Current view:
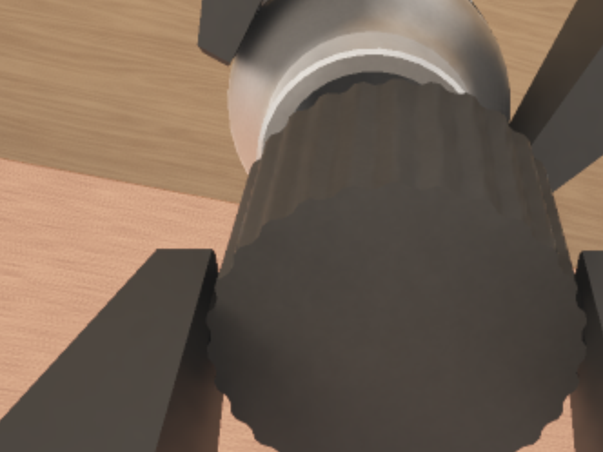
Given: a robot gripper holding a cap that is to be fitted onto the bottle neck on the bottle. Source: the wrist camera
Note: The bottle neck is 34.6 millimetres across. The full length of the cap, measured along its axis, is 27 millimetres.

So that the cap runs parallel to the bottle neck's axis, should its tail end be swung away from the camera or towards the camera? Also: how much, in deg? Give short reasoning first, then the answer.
If it were straight, the cap would be seen about 21° from end-on
It's seen about 30° from end-on
Its tail end leans 30 - 21 = 9° away from the camera, so its leading end points towards the camera
So: Towards, 9°
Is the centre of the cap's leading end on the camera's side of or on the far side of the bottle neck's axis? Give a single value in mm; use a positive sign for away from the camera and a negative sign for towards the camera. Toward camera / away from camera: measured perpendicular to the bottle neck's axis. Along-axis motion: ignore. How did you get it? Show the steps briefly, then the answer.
Leading end at (398, 227), bottle neck at (373, 167)
Gap along the axis ≈ 22.2 mm
Pushed straight on, it lands at (392, 173)
Its miss has a component of 7.9 px away from the camera
Scale that way ≈ 6.44 px/mm
Offset = 7.9 / 6.44 = 1.2 mm
So: 1.2
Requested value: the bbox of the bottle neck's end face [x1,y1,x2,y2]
[261, 54, 484, 269]
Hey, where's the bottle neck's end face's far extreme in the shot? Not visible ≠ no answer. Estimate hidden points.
(382, 268)
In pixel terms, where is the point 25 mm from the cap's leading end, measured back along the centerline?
(396, 343)
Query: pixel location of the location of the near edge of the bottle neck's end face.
(363, 54)
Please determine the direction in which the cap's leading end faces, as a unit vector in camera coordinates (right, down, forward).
[0.00, -0.55, 0.84]
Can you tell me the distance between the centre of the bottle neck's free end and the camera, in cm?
14.6 cm
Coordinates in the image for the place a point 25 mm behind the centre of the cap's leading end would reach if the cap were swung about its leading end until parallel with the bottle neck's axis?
(407, 314)
